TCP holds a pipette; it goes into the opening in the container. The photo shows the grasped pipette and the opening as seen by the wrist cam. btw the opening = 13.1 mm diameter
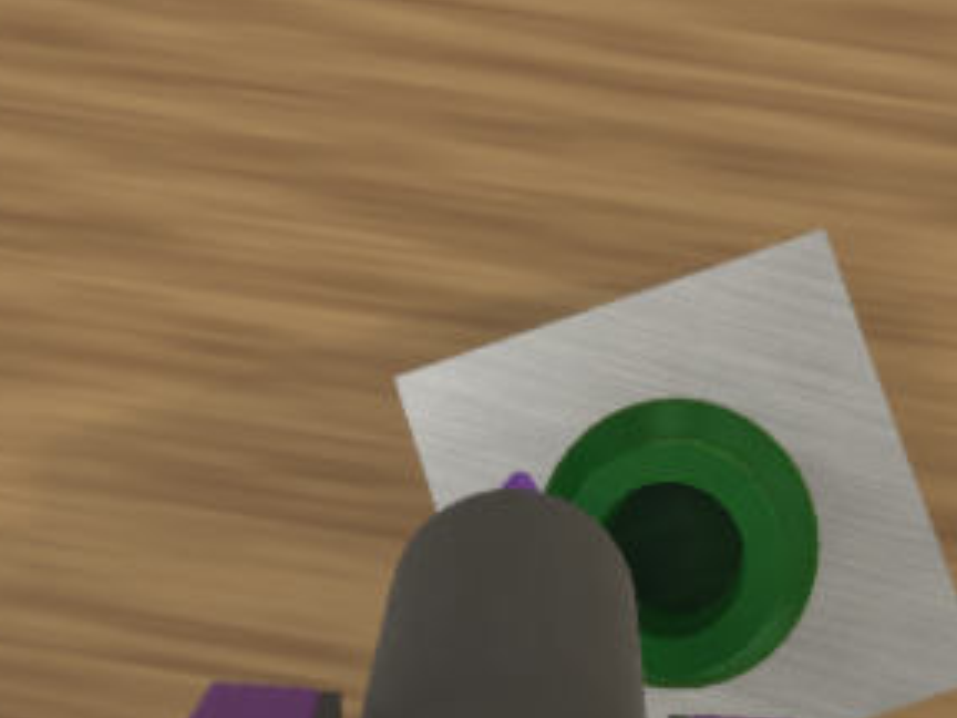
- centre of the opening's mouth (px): (668, 559)
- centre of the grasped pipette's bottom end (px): (520, 484)
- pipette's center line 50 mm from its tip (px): (506, 689)
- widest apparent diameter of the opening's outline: 159 px
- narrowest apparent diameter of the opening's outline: 153 px
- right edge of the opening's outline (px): (745, 560)
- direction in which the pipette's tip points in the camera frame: [0.01, -0.04, 1.00]
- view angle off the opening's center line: 3°
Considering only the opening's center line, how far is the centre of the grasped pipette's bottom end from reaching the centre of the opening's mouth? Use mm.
Unclear when looking along the axis: roughly 0 to 18 mm. A side view would settle it.
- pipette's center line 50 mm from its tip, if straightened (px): (457, 496)
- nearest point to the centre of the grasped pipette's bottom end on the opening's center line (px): (667, 562)
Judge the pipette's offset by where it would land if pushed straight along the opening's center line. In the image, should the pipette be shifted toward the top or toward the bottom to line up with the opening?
Toward the bottom
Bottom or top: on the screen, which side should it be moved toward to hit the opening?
bottom
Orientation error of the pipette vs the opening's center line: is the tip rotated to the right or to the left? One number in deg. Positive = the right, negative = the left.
-4
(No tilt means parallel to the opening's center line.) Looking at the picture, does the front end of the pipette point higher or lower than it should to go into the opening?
higher
